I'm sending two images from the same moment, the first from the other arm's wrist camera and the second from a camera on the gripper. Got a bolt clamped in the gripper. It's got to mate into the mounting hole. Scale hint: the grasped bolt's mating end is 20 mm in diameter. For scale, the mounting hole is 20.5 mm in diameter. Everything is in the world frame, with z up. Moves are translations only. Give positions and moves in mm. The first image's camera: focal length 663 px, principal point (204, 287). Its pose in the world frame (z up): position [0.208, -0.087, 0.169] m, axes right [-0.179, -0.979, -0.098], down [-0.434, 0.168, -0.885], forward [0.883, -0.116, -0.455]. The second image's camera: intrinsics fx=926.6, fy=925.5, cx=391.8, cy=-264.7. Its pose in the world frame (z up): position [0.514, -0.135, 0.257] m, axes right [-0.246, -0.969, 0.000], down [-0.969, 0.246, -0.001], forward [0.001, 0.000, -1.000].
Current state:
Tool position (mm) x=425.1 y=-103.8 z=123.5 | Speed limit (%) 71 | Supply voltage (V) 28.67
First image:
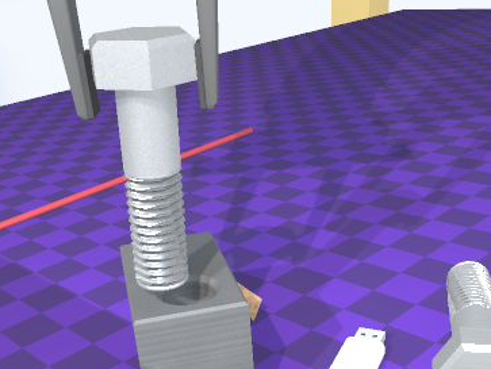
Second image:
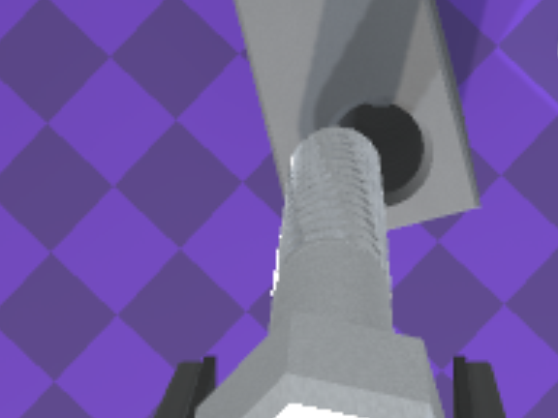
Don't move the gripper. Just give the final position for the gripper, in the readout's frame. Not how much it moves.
x=425.1 y=-103.8 z=123.5

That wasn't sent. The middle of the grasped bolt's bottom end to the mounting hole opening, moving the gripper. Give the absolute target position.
x=424.3 y=-112.7 z=117.9
